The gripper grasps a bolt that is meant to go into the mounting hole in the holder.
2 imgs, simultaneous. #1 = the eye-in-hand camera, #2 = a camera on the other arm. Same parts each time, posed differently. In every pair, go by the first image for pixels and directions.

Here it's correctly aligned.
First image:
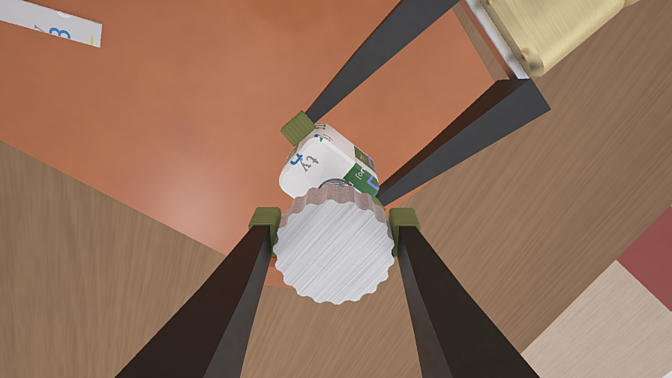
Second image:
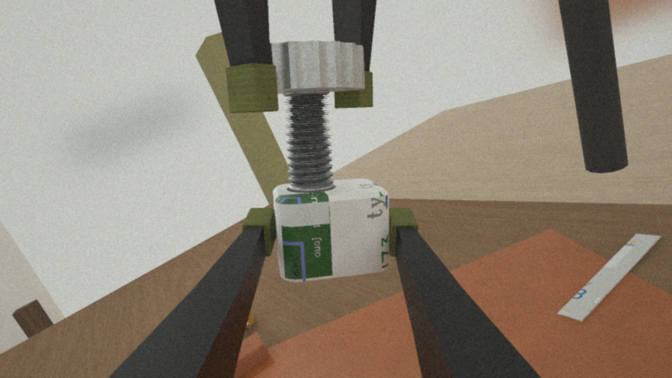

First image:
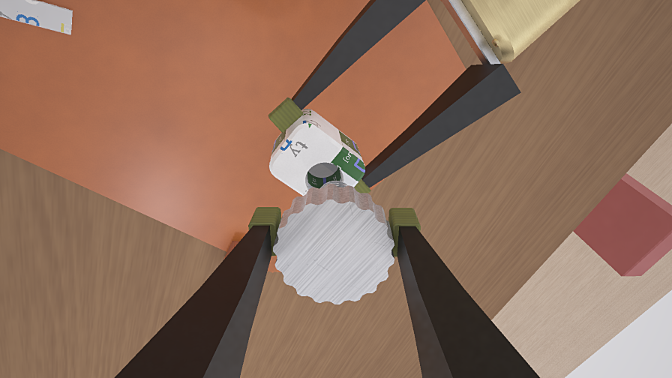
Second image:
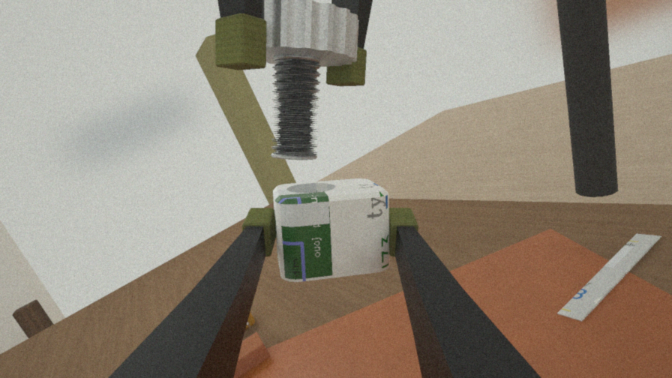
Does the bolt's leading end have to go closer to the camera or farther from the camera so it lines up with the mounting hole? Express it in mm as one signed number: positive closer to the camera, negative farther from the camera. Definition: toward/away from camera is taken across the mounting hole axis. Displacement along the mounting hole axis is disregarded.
+4.5
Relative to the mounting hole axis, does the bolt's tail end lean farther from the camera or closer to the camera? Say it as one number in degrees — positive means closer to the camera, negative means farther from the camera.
+3
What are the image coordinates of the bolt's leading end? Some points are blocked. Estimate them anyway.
[335, 197]
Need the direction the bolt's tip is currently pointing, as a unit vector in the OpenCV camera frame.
[0.01, -0.39, 0.92]
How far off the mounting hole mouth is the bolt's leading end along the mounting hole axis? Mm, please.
13.3 mm

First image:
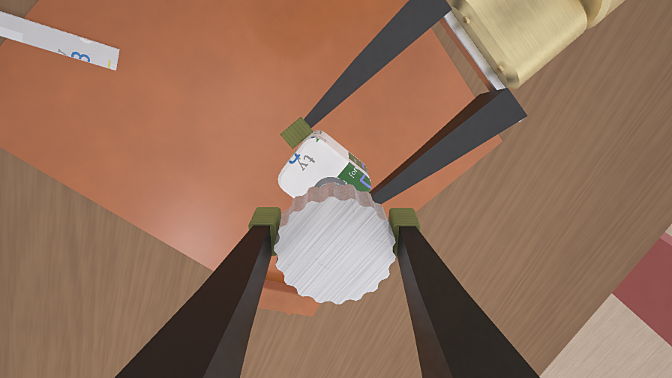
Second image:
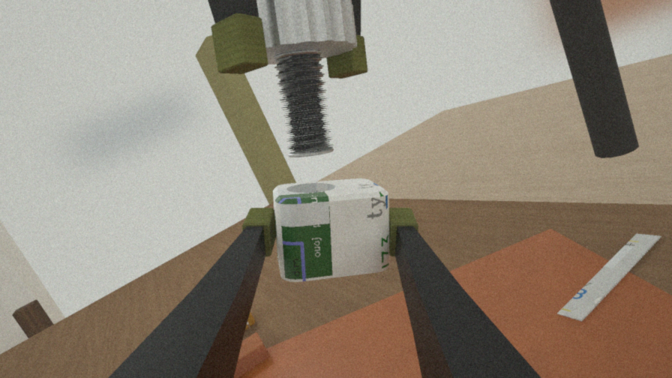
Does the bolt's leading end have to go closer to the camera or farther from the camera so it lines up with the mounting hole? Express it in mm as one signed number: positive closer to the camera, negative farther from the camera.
-2.3
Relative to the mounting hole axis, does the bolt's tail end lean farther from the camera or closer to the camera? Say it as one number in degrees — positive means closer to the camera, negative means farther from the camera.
-4
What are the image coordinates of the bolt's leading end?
[332, 199]
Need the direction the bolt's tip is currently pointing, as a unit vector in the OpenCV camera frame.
[-0.03, -0.35, 0.93]
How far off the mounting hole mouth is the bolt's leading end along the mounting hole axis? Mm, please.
14.7 mm

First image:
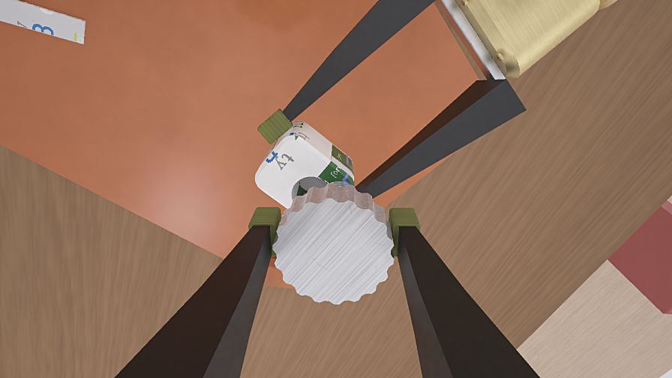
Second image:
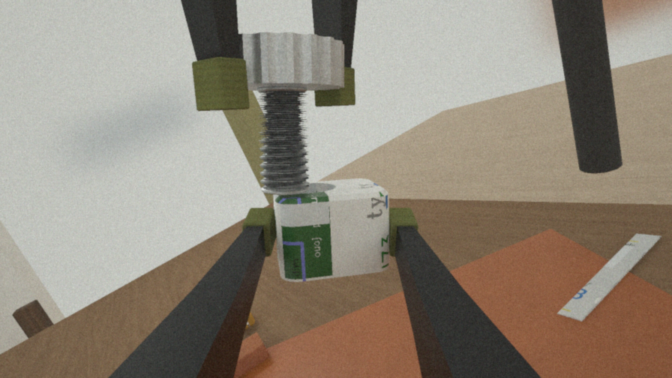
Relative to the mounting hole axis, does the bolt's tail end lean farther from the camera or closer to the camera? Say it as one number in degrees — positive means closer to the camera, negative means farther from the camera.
+1
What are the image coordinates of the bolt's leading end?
[338, 198]
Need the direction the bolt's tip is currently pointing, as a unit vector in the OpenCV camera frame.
[0.04, -0.37, 0.93]
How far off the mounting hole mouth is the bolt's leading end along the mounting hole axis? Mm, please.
1.3 mm

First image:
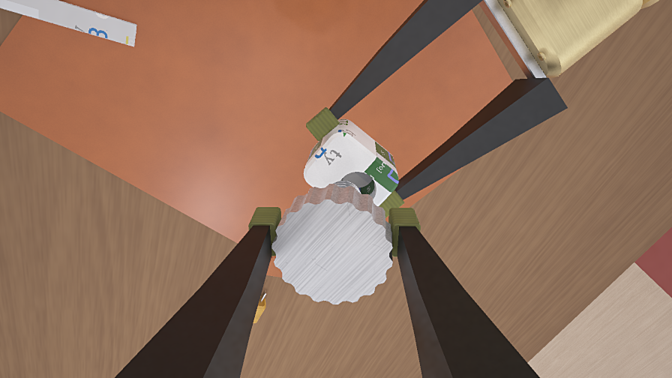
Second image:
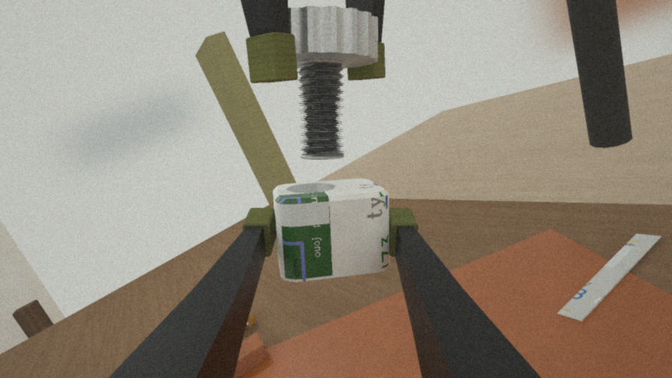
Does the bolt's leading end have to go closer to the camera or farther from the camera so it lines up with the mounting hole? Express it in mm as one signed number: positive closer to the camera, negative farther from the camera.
-0.5
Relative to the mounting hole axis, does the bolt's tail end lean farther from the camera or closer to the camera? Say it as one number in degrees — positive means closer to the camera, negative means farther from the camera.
0
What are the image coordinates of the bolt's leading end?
[343, 197]
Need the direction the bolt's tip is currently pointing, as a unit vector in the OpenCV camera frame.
[0.10, -0.39, 0.92]
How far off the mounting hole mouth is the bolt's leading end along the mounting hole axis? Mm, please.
12.0 mm
